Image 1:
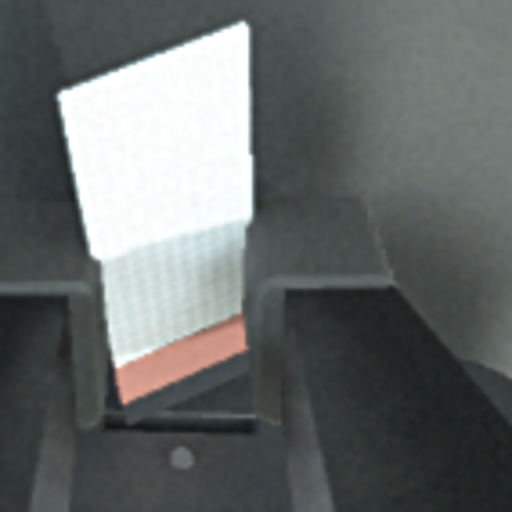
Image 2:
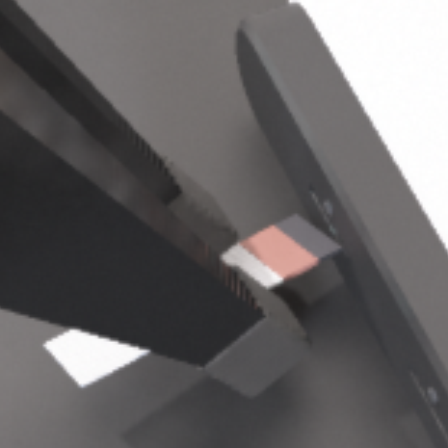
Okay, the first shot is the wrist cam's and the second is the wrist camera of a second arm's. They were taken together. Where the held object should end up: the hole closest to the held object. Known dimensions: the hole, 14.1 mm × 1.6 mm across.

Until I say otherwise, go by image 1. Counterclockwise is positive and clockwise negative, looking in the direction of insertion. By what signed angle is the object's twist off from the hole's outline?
+24°

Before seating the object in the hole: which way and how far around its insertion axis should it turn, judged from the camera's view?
clockwise 24°

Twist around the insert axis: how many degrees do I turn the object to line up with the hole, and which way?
24°, clockwise

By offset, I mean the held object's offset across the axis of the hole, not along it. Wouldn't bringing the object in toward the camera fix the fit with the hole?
Yes

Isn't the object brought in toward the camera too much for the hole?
No

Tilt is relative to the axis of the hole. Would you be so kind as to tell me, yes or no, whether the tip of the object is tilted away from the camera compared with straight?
Yes

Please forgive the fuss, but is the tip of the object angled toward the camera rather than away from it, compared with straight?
No

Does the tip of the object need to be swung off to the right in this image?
No.

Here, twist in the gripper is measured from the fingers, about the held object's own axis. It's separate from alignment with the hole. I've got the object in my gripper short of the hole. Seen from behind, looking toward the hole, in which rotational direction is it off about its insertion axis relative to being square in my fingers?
Counter-clockwise
